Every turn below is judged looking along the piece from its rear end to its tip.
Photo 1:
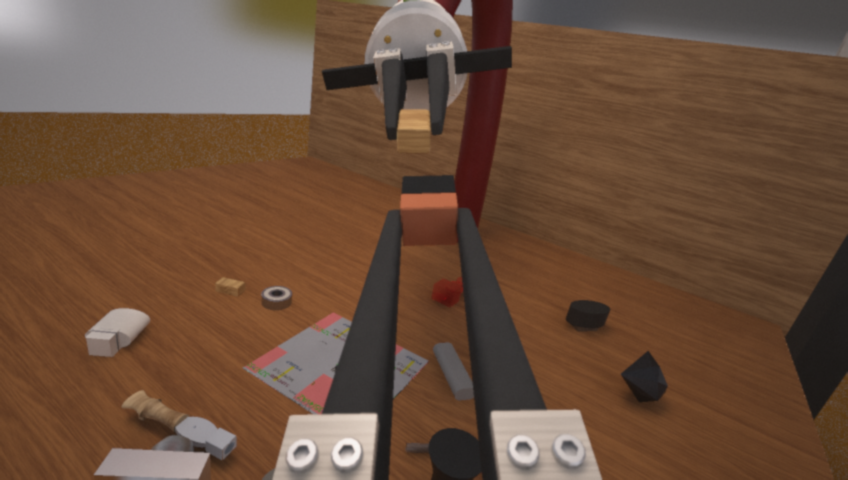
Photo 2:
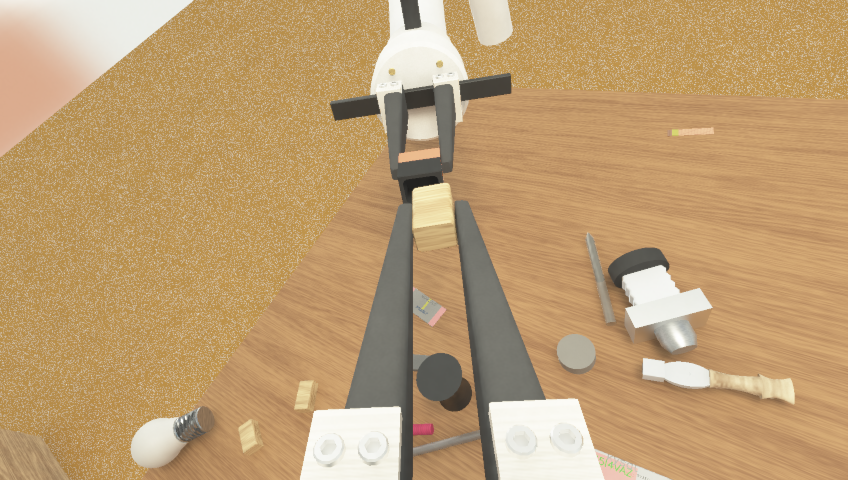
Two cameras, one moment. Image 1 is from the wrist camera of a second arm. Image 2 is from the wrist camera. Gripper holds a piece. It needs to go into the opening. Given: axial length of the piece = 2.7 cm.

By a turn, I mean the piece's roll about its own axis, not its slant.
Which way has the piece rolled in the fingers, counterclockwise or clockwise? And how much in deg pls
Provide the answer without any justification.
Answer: 8° counterclockwise
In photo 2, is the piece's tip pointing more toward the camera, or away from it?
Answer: Away
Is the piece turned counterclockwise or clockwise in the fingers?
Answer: Counterclockwise
